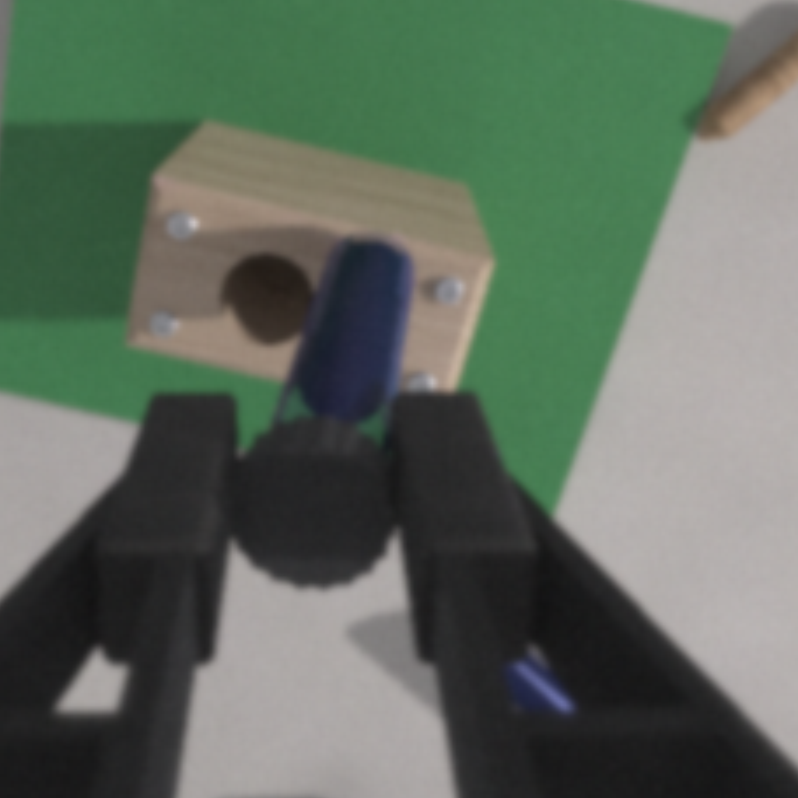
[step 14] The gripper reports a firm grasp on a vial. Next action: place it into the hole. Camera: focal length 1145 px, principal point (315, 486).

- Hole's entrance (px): (267, 300)
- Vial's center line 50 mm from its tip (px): (330, 433)
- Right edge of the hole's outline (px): (314, 308)
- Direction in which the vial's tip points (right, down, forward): [0.13, -0.51, 0.85]
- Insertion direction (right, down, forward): [0.05, -0.43, 0.90]
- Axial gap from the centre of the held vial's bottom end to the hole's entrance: 2.3 mm
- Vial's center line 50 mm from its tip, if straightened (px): (368, 394)
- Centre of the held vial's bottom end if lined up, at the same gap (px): (265, 304)
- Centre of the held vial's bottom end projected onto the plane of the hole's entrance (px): (370, 268)

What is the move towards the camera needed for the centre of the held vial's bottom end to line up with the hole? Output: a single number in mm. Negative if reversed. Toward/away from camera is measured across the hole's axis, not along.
-7.5

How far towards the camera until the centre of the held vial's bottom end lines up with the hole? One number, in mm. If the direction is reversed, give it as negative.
-7.5

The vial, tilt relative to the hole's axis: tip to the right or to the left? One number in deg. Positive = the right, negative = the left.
4

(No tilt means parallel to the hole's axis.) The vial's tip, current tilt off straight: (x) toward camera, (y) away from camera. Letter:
x

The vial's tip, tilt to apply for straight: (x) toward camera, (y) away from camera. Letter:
y
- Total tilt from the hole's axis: 7 degrees
